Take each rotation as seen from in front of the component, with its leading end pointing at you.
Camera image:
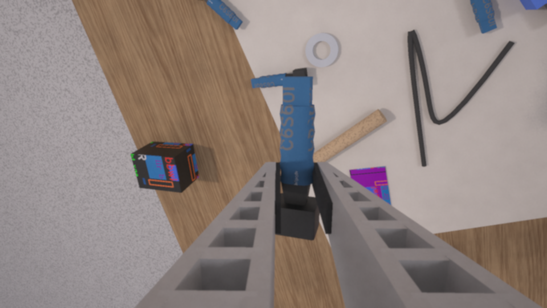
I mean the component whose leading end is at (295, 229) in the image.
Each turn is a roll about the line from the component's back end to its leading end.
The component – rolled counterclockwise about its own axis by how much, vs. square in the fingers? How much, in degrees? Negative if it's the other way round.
16
